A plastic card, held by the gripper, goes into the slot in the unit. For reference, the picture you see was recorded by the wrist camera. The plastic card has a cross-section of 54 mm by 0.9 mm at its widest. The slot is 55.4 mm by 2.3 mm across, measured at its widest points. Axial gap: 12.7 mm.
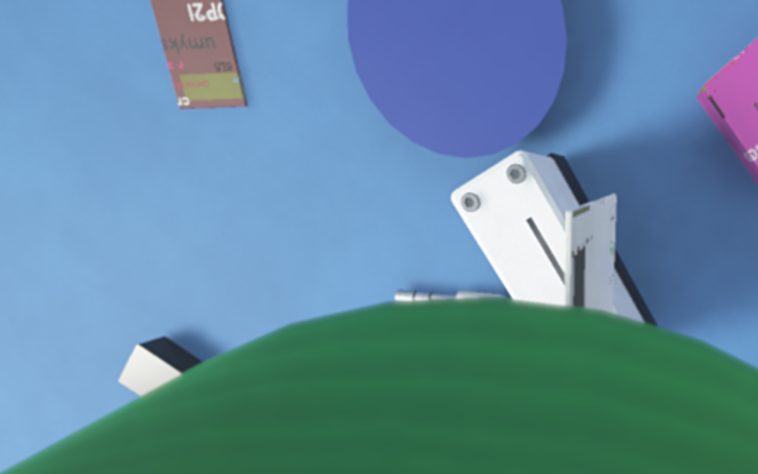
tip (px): (611, 289)
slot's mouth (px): (573, 295)
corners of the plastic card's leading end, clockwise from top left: (613, 199), (616, 199), (610, 371), (607, 370)
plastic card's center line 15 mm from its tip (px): (607, 300)
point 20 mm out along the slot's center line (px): (564, 309)
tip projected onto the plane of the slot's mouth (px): (614, 282)
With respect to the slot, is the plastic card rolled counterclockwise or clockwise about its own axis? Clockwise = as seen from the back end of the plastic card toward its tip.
clockwise
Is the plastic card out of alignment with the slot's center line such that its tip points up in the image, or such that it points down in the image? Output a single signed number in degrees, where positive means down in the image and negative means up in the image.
0
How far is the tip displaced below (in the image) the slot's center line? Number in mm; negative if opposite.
-5
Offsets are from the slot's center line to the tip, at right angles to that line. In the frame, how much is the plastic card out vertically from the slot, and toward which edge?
5 mm, toward the top edge
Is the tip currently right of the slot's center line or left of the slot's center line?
right
